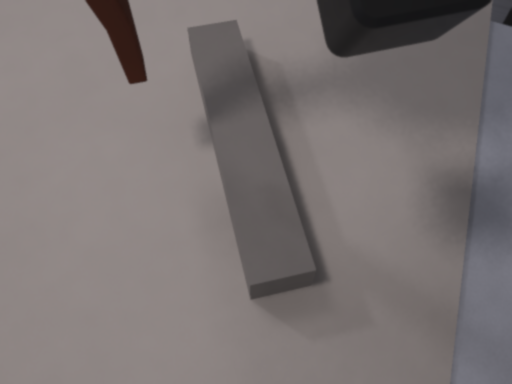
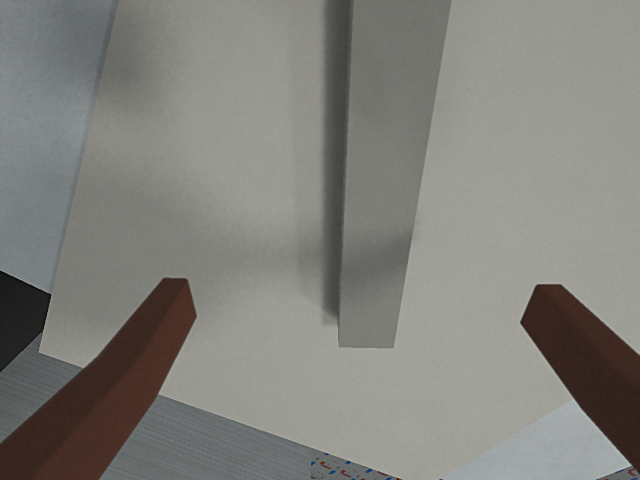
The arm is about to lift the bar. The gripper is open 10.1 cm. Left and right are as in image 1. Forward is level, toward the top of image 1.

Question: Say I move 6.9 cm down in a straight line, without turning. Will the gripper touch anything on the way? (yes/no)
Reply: yes
